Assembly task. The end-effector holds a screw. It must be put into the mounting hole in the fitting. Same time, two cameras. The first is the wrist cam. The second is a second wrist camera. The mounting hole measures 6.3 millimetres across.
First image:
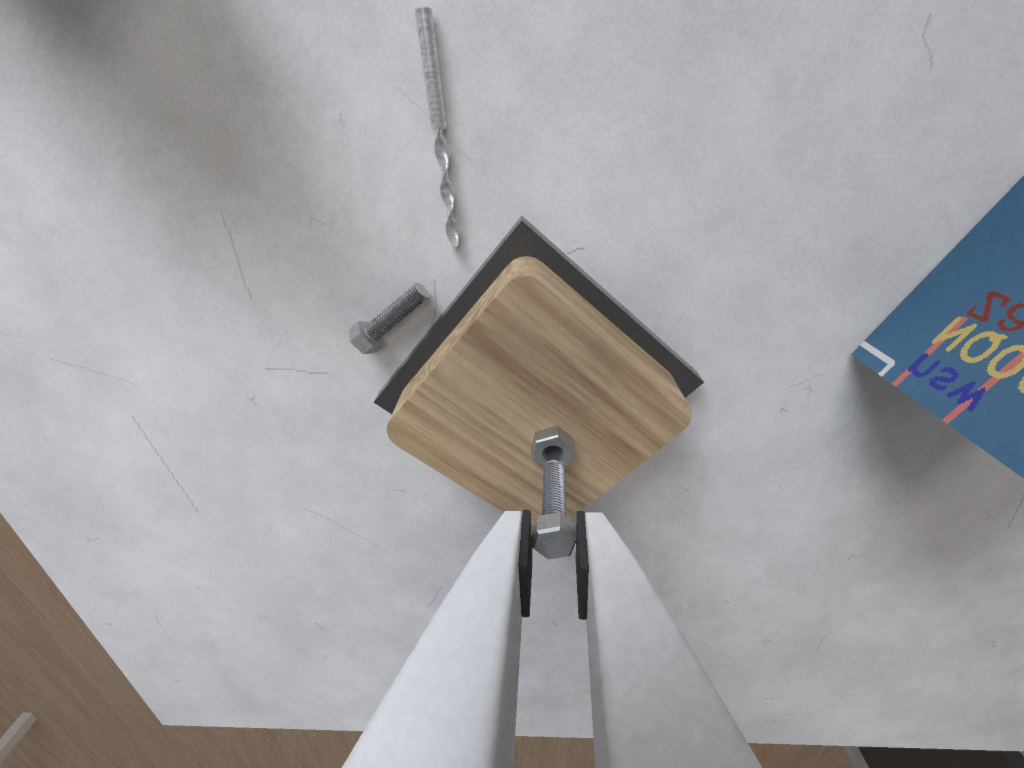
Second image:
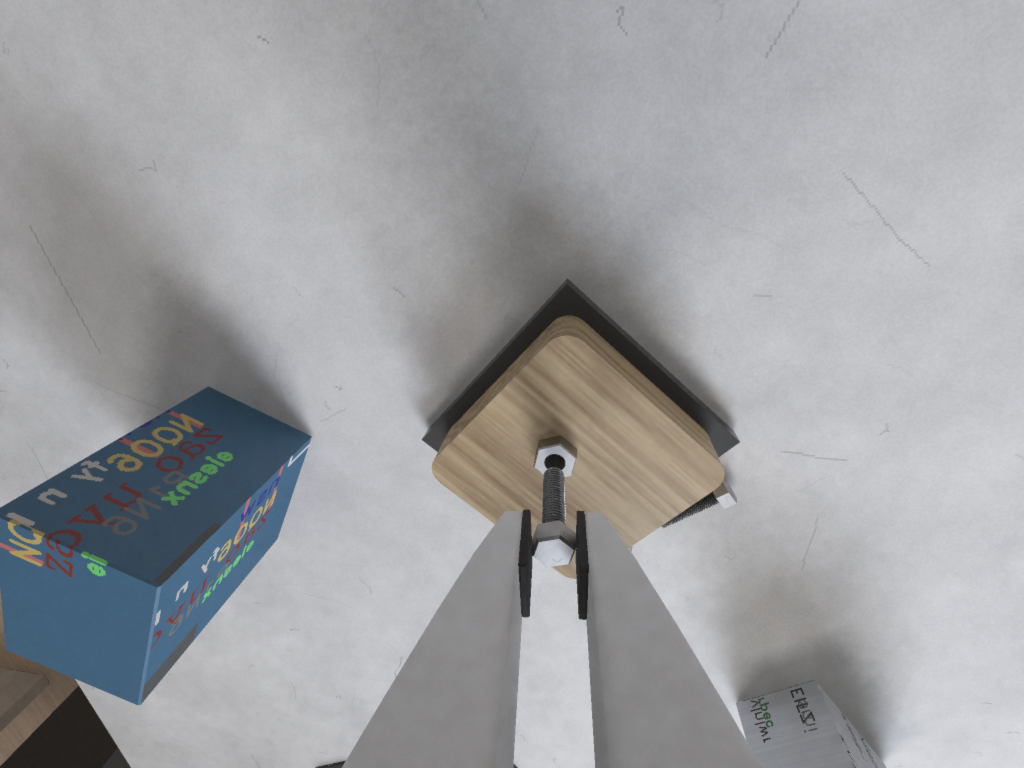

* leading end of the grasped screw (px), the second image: (553, 475)
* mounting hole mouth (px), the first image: (553, 454)
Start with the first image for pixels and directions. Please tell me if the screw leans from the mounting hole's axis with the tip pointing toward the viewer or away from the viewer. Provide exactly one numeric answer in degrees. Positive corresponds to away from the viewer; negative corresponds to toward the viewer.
3
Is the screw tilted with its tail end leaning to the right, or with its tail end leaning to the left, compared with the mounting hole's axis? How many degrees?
left, 3°
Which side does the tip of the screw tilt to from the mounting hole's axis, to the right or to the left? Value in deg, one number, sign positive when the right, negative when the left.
3
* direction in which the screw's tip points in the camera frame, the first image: [0.08, -0.46, 0.88]
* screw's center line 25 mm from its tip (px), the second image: (553, 543)
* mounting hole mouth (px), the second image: (554, 463)
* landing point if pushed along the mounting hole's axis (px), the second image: (555, 462)
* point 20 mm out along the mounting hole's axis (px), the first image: (557, 503)
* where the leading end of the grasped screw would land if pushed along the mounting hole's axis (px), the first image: (552, 454)
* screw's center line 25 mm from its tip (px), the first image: (553, 535)
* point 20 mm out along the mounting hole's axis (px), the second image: (550, 508)
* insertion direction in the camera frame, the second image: [0.14, -0.42, 0.90]
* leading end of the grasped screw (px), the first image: (554, 468)
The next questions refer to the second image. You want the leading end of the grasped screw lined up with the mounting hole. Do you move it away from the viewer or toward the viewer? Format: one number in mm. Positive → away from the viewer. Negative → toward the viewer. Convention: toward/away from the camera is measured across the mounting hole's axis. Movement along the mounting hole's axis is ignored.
0.1
